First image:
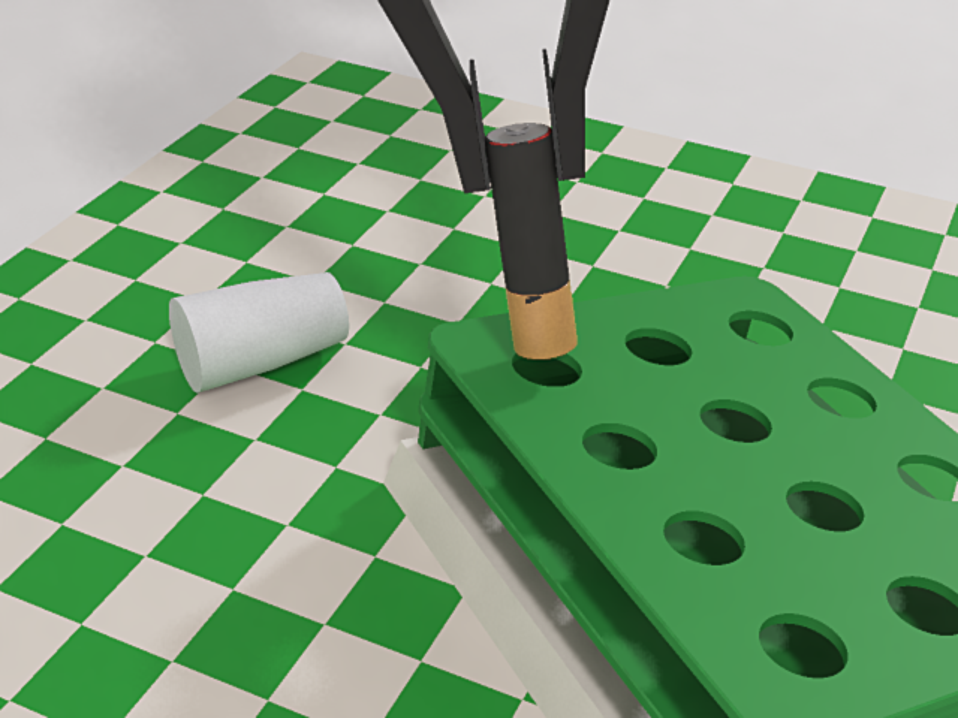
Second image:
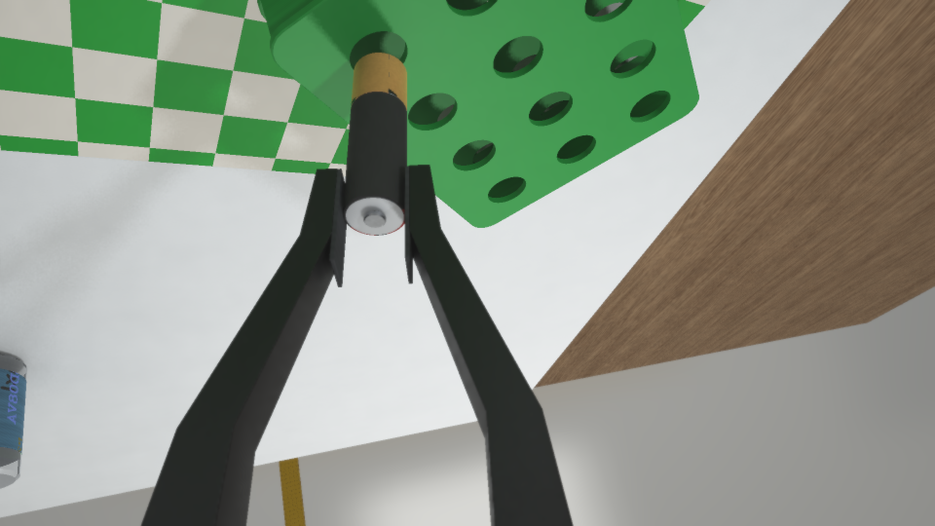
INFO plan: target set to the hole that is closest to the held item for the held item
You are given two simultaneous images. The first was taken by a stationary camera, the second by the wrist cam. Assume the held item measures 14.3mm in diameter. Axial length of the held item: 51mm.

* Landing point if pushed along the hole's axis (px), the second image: [374, 59]
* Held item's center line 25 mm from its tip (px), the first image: [532, 243]
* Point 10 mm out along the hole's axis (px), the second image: [388, 81]
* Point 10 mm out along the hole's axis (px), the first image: [554, 329]
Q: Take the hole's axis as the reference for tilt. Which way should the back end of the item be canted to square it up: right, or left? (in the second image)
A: It should be canted right.
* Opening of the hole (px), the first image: [546, 366]
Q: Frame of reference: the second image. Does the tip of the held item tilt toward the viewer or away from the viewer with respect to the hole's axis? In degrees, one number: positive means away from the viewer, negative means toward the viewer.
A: 10
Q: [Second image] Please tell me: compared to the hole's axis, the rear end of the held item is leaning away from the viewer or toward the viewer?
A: Toward
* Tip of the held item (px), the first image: [545, 346]
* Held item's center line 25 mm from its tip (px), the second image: [378, 139]
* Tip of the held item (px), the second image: [380, 74]
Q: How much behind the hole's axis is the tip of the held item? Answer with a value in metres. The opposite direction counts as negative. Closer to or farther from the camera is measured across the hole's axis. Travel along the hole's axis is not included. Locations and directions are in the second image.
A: 0.0006
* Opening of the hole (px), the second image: [379, 55]
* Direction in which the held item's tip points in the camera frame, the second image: [-0.06, -0.81, 0.58]
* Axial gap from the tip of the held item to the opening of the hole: 0.0059 m
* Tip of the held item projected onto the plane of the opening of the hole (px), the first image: [541, 367]
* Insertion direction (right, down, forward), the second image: [-0.33, -0.83, 0.45]
